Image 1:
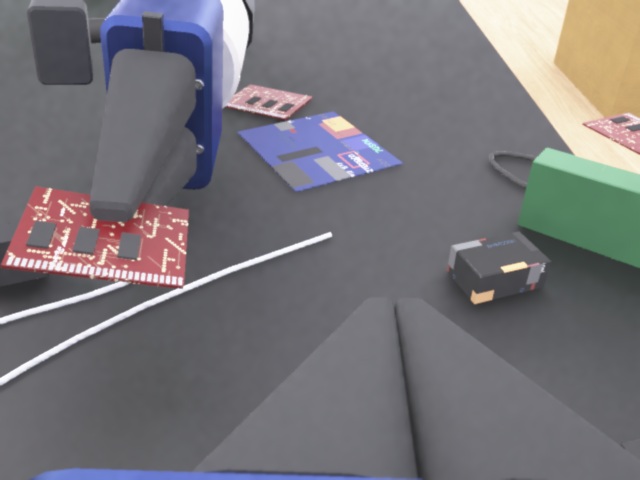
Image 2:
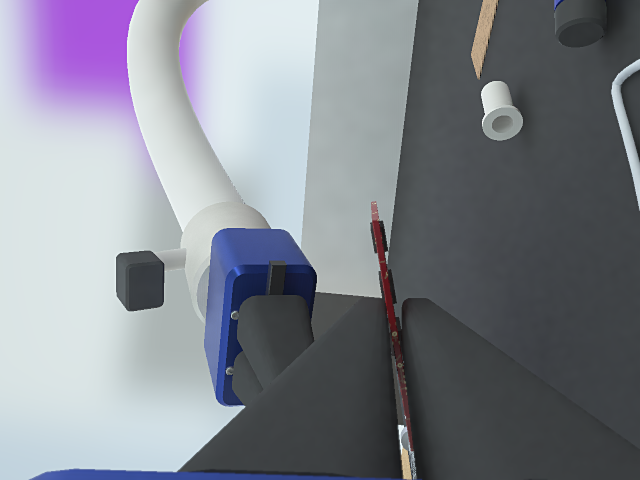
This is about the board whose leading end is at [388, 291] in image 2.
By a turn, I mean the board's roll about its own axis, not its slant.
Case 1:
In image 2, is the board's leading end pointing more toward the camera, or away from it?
Away
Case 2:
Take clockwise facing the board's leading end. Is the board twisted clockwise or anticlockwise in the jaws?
Clockwise
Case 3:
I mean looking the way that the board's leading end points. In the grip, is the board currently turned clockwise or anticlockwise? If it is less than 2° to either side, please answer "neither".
Anticlockwise
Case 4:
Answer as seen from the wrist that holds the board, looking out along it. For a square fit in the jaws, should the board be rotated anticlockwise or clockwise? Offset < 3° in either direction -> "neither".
Clockwise
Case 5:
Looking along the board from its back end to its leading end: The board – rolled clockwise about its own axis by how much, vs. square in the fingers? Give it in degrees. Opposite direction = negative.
-10
